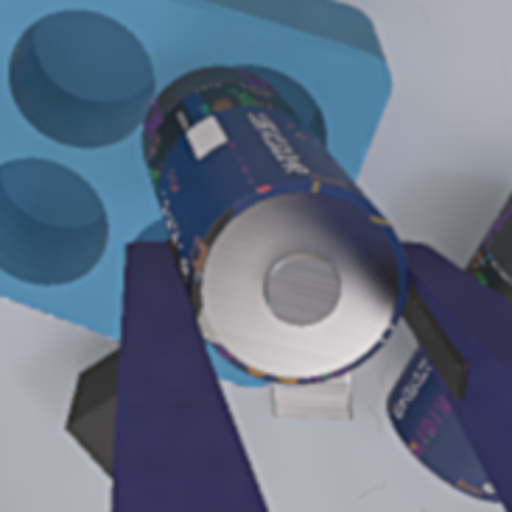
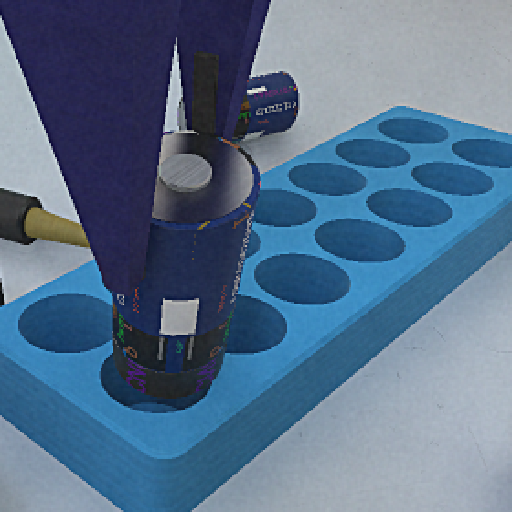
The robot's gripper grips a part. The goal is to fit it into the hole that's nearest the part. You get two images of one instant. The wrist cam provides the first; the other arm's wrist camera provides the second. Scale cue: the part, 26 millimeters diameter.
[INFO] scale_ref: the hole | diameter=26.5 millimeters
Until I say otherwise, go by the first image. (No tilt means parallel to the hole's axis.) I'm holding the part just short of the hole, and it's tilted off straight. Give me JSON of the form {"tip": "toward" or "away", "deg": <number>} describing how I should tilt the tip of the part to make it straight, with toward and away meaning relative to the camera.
{"tip": "toward", "deg": 6}

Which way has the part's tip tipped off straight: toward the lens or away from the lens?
Away from the lens, by 6°.

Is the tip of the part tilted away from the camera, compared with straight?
Yes

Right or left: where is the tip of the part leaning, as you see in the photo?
left

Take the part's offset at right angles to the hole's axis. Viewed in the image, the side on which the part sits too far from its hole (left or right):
Left

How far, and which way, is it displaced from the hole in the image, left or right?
5.0 mm left

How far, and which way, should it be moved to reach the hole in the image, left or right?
5.0 mm right
